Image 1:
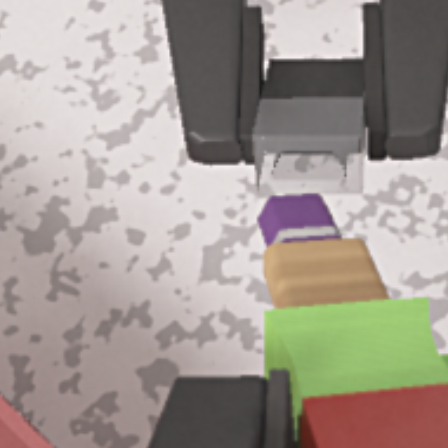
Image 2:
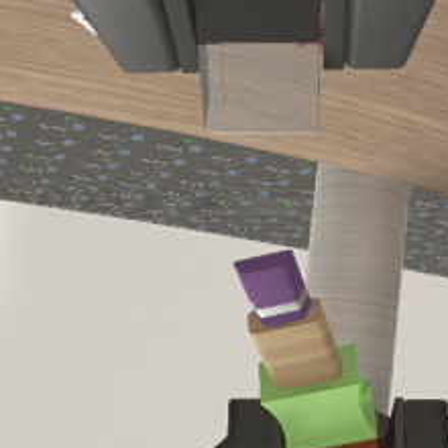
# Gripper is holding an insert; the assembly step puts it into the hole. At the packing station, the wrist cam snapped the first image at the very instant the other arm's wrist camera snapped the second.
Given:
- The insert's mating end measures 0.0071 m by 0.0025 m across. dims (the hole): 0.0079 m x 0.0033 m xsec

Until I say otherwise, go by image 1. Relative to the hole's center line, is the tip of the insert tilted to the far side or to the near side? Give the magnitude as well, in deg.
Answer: Near side, 1.4 deg
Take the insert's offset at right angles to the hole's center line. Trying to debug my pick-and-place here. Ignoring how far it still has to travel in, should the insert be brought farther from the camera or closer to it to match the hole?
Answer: Farther
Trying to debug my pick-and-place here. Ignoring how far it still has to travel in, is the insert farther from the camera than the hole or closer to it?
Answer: Closer
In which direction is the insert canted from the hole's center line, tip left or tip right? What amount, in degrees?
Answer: Left, 14.4 deg
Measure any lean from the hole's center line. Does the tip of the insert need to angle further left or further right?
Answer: Further right
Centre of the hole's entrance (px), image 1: (308, 166)
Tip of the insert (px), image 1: (294, 205)
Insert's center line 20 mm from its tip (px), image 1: (339, 321)
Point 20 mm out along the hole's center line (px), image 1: (297, 254)
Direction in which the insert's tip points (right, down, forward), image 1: [-0.27, -0.59, 0.76]
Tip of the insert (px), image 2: (262, 262)
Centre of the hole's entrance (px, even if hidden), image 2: (262, 117)
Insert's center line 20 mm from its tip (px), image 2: (303, 362)
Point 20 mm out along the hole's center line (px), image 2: (266, 255)
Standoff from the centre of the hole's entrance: 17 mm
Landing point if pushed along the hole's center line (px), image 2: (258, 139)
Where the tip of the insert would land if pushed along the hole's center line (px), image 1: (303, 133)
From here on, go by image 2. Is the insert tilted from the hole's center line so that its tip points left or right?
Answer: Left
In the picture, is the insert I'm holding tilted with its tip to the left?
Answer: Yes
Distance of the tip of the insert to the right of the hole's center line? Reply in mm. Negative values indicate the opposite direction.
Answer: -1
